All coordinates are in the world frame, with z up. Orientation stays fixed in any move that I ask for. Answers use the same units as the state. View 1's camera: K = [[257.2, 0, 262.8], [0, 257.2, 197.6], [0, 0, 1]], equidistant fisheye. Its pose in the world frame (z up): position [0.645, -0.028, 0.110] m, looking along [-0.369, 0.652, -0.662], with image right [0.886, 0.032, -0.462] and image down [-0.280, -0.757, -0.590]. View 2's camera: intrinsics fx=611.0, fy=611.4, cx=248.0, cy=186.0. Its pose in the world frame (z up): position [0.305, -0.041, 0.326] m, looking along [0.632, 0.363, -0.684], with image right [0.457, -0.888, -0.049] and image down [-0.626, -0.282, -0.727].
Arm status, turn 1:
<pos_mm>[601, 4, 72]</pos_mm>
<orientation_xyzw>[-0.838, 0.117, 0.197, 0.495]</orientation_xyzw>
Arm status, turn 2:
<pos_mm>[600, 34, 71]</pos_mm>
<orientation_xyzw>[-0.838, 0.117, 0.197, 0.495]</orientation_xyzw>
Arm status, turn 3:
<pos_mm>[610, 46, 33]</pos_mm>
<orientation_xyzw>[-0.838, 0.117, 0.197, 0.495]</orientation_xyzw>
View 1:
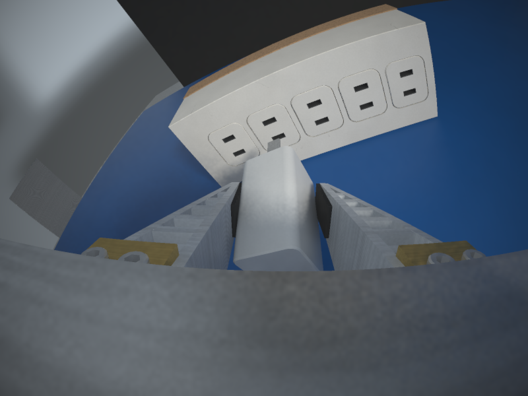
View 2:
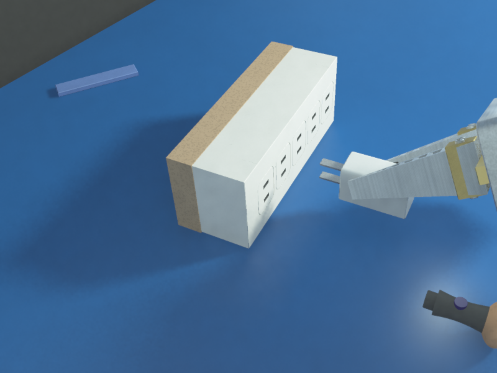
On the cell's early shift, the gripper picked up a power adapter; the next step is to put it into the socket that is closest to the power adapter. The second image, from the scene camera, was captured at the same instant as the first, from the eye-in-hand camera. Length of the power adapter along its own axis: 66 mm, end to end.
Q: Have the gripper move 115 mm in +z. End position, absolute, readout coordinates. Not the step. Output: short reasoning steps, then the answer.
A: Now at [610, 46, 33]
Move by [0, 0, 115]
x: 610 + 0 = 610
y: 46 + 0 = 46
z: 33 + 115 = 148
Answer: [610, 46, 148]
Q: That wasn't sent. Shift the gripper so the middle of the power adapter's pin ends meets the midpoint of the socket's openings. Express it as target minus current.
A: [-5, 27, -4]
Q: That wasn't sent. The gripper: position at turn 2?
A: [600, 34, 71]
